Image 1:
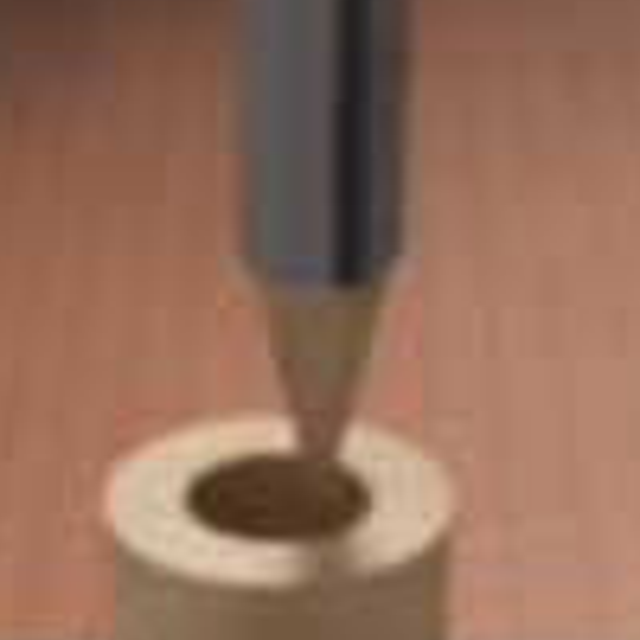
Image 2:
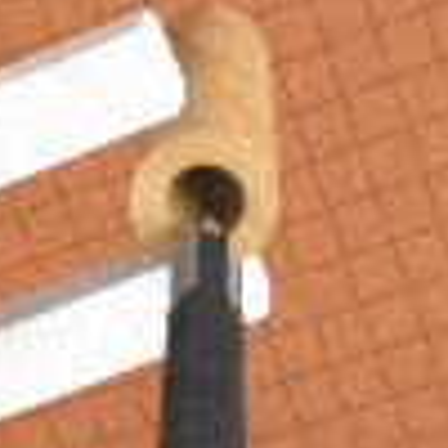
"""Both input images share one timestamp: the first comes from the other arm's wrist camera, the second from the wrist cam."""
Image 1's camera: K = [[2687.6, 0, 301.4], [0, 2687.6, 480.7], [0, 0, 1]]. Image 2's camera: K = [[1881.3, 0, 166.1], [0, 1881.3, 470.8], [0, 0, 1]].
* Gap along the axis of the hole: 0.0002 m
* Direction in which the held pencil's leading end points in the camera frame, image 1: [0.00, 0.88, 0.47]
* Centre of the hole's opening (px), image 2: (204, 203)
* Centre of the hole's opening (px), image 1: (279, 496)
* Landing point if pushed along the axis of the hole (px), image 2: (207, 220)
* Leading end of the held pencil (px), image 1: (319, 498)
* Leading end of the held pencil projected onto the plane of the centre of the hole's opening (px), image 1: (319, 500)
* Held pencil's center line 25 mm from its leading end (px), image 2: (205, 296)
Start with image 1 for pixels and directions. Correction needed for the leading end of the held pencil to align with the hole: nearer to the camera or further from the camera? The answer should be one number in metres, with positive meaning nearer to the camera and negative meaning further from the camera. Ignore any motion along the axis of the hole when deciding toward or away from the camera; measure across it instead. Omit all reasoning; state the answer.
-0.0005
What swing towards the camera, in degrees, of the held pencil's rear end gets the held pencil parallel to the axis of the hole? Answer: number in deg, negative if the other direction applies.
0
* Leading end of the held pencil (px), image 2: (207, 220)
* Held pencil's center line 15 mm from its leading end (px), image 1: (320, 237)
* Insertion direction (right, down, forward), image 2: [0.03, -0.46, 0.89]
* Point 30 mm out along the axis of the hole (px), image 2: (201, 294)
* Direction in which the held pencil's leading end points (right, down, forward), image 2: [0.03, -0.46, 0.89]
